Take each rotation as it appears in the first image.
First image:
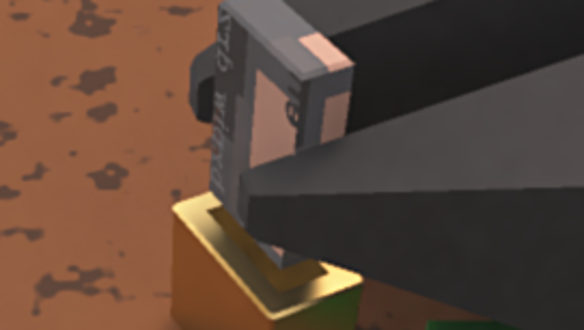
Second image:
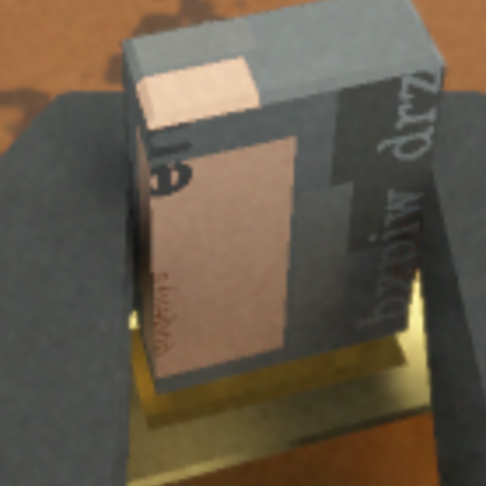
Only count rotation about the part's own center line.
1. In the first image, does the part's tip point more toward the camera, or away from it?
away
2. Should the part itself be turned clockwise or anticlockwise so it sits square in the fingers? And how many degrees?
15.1° clockwise
